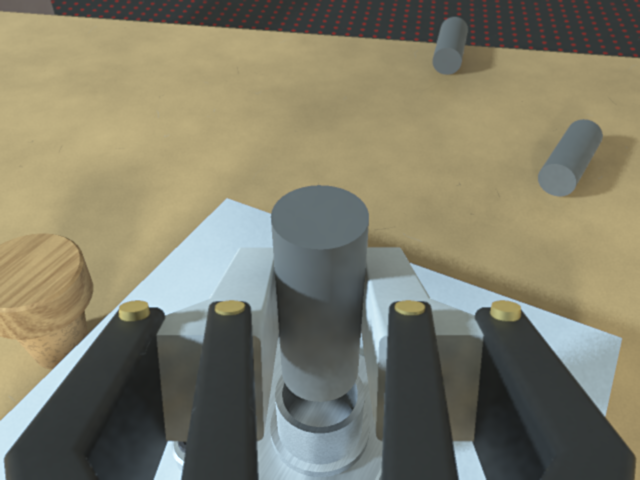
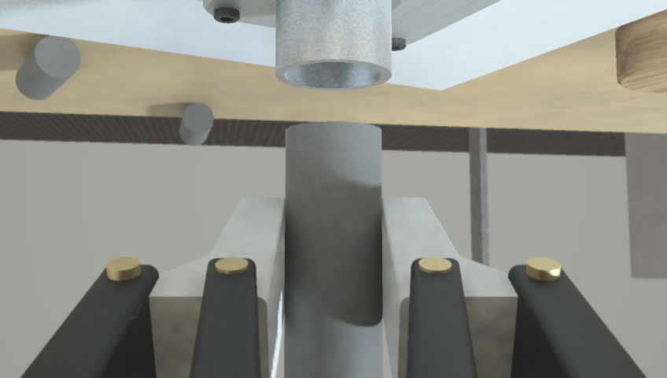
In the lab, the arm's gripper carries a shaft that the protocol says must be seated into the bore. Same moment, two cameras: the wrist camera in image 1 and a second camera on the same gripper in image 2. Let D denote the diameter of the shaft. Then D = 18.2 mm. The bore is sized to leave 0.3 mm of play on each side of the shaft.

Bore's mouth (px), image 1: x=319, y=392
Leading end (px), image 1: x=319, y=368
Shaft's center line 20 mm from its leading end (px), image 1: x=319, y=313
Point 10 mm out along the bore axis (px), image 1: x=319, y=369
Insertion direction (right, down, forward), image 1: [0.00, 0.73, 0.68]
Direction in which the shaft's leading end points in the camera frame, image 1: [0.00, 0.73, 0.68]
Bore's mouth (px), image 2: x=333, y=76
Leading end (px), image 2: x=333, y=130
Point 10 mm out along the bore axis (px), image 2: x=333, y=127
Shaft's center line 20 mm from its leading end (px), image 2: x=333, y=236
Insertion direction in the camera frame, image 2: [0.00, -0.99, 0.11]
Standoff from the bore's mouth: 10.8 mm
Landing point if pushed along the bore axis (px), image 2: x=333, y=75
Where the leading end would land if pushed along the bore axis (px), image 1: x=319, y=394
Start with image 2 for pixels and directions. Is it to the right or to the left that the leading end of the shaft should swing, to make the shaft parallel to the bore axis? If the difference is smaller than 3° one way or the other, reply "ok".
ok
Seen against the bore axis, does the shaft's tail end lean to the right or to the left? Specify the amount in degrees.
0.0°
